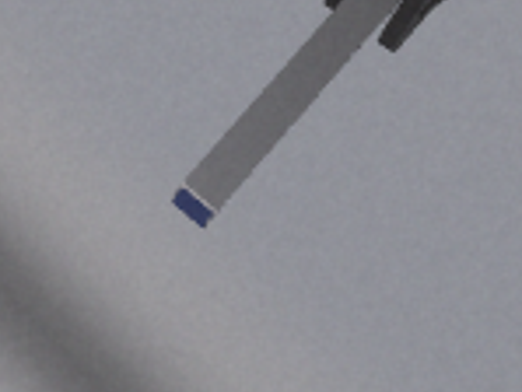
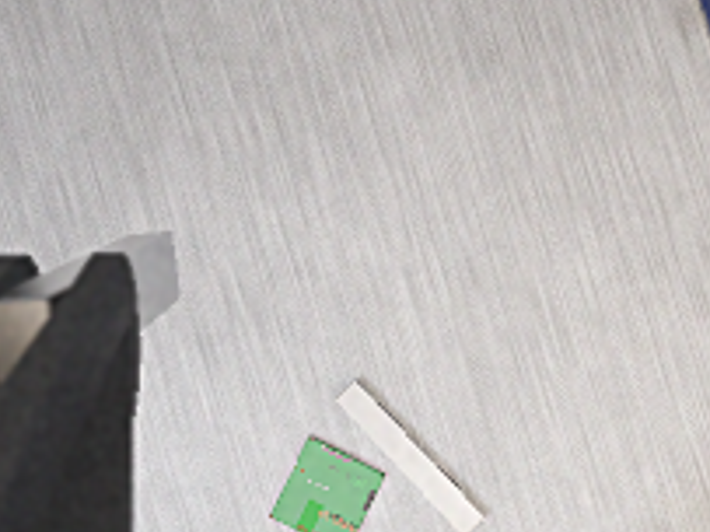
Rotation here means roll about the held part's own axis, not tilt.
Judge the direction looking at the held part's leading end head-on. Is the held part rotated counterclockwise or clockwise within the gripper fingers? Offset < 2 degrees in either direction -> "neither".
Clockwise
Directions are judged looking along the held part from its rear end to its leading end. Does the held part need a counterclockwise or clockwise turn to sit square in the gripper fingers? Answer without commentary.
Clockwise
